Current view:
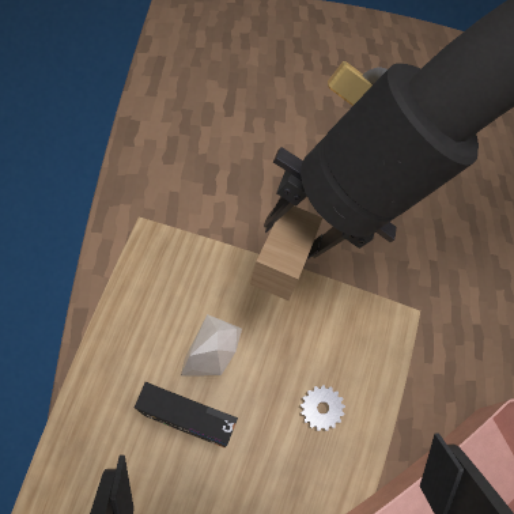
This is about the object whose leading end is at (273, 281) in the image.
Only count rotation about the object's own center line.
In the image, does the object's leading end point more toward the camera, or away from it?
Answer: toward

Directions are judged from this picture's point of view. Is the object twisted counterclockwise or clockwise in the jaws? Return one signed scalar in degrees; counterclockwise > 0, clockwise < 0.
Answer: +20

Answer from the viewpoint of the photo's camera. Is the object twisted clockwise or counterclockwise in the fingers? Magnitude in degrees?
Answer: counterclockwise, 20°

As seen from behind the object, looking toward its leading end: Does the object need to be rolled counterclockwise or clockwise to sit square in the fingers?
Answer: counterclockwise
